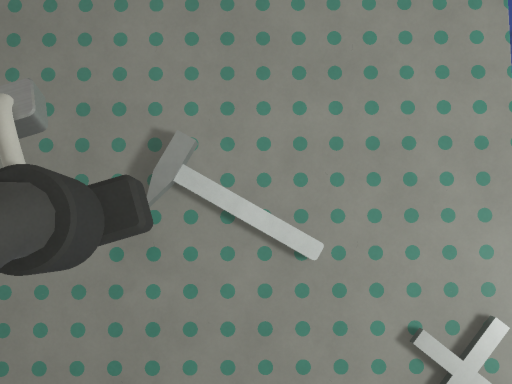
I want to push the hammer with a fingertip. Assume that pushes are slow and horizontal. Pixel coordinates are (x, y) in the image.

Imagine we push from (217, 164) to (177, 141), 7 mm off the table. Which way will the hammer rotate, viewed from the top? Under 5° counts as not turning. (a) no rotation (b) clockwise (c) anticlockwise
c
